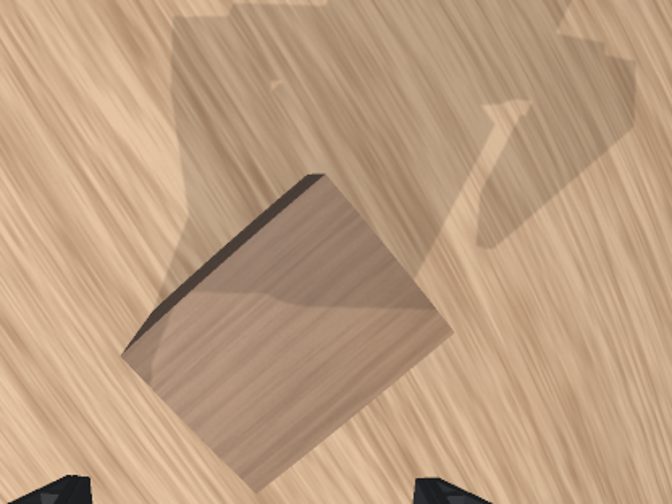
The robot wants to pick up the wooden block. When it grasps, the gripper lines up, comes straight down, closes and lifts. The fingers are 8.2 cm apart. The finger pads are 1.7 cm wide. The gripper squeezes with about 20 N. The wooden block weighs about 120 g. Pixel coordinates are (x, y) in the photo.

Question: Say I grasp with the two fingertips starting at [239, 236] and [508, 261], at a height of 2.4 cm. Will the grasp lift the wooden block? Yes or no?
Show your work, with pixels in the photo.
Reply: Way in: a finger hits the wooden block at [226, 281].
Answer: No
